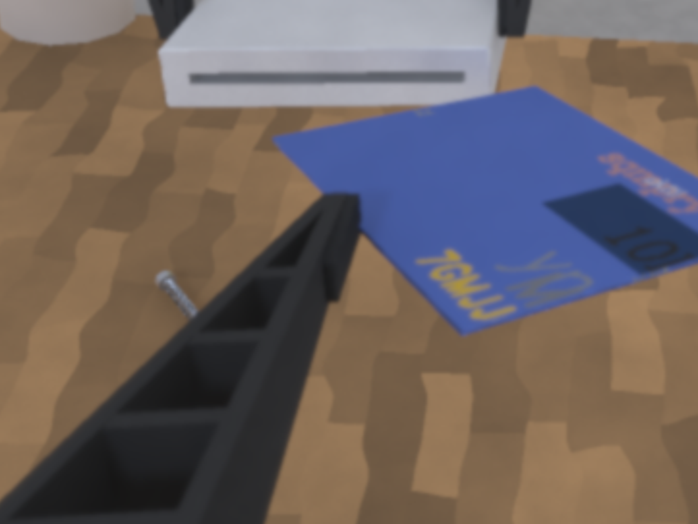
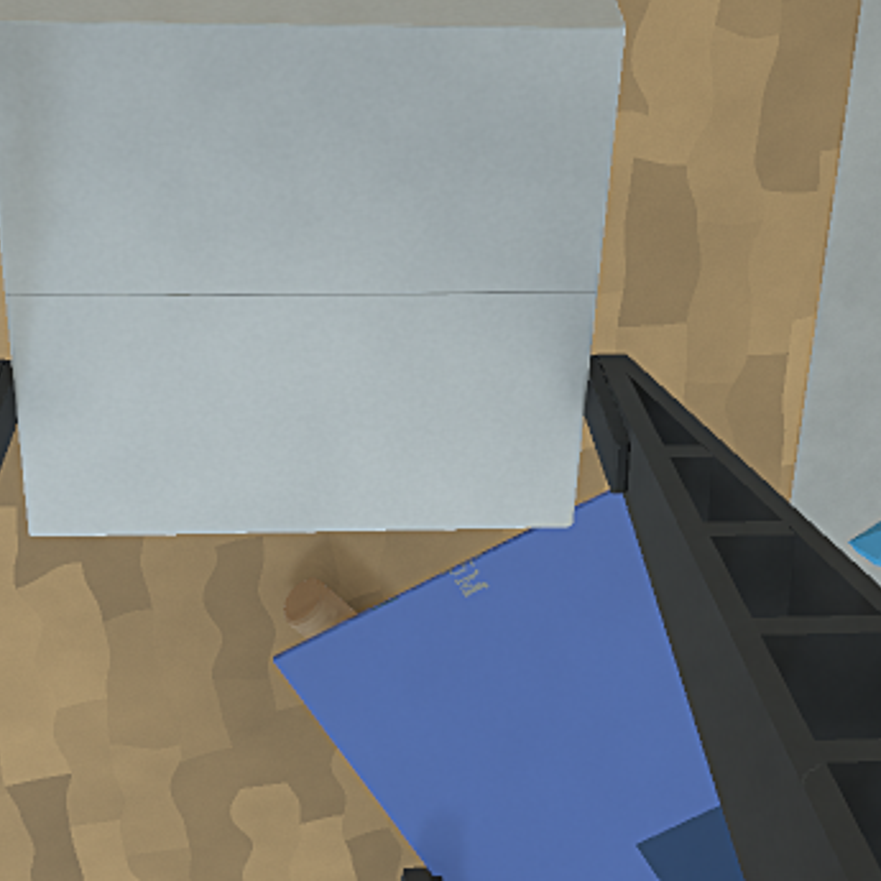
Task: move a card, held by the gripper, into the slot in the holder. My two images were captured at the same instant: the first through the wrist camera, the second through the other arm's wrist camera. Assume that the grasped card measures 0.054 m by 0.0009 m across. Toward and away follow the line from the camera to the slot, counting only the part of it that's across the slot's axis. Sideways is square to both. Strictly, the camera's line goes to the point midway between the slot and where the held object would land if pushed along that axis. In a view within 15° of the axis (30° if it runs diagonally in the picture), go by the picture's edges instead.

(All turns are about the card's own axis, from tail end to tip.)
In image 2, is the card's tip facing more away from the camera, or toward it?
toward
